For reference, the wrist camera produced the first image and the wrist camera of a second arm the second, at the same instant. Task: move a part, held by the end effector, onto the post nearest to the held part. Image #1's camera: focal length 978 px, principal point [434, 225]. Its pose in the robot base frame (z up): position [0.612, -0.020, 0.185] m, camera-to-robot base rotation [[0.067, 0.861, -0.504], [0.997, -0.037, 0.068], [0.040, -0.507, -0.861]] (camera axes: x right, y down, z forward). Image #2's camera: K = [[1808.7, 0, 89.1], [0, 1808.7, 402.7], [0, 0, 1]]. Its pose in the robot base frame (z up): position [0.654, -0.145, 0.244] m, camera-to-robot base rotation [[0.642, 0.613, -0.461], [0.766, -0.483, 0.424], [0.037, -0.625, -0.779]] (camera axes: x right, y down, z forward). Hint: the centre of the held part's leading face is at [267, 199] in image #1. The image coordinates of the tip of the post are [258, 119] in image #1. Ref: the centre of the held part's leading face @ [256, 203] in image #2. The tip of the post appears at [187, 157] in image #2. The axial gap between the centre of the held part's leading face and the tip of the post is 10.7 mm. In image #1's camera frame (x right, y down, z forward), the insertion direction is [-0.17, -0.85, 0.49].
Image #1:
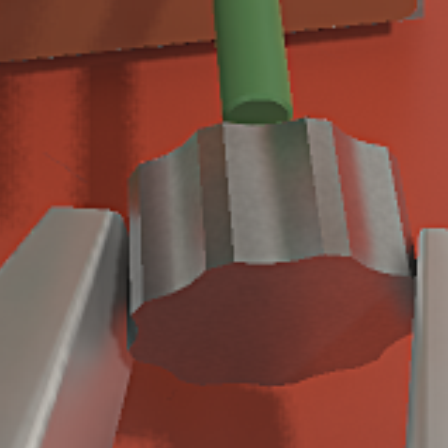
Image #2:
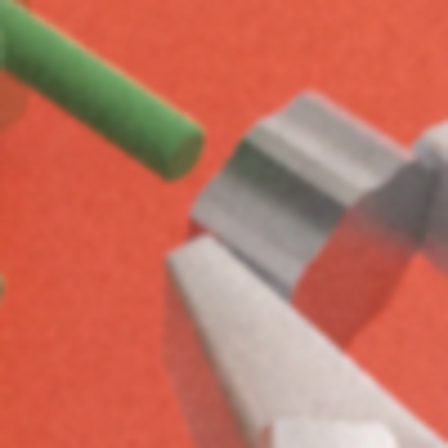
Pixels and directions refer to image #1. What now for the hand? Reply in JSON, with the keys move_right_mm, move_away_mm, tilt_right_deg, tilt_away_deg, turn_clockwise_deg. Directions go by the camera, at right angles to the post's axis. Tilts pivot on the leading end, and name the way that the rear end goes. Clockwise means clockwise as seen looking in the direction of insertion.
{"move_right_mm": -0.1, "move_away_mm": -0.1, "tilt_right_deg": 0, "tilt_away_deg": 0, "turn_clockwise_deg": 0}
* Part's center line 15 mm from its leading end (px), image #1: [280, 326]
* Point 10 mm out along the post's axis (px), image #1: [266, 193]
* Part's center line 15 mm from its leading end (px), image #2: [357, 272]
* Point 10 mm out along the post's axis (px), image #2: [251, 200]
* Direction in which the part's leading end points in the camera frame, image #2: [-0.72, -0.56, 0.41]
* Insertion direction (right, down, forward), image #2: [-0.72, -0.56, 0.41]
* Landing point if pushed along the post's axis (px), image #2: [187, 157]
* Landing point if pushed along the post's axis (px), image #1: [258, 119]

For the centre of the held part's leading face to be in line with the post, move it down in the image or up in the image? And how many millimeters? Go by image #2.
0.0 mm
